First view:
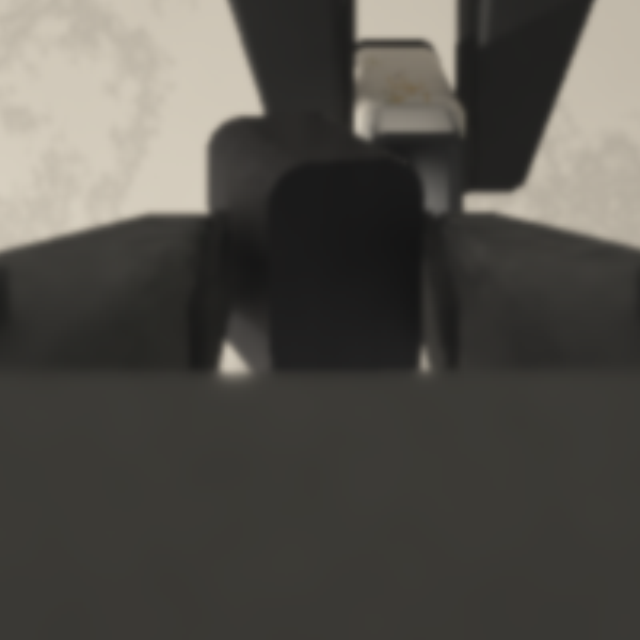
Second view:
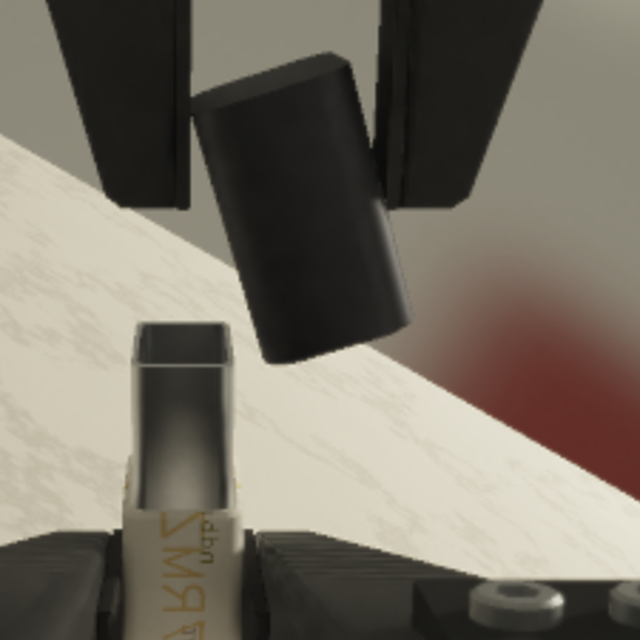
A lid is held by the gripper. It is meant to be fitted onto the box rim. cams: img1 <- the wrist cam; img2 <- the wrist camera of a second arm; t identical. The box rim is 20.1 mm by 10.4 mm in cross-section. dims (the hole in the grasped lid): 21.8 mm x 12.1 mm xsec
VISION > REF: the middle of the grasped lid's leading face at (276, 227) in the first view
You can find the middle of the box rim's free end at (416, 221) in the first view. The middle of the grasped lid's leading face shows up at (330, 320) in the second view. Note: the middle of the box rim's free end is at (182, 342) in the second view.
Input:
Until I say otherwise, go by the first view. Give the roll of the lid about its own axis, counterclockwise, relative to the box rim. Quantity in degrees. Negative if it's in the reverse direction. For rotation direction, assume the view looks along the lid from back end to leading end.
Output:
0
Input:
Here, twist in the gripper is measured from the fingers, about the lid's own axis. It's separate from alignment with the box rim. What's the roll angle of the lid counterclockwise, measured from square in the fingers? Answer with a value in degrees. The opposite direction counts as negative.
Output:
0
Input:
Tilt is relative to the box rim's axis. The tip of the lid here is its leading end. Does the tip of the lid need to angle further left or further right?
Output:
Further right
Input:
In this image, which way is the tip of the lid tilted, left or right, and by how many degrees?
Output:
Left, 17 degrees
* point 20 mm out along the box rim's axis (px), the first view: (428, 272)
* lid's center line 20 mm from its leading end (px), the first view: (331, 276)
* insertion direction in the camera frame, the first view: [-0.02, -0.29, 0.96]
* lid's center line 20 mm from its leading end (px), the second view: (278, 130)
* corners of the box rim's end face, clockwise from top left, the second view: (136, 321), (229, 321), (235, 367), (130, 367)
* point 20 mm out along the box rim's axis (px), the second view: (182, 146)
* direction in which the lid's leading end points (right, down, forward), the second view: [0.30, 0.88, 0.37]
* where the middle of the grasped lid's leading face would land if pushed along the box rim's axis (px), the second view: (329, 342)
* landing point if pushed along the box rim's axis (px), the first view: (276, 221)
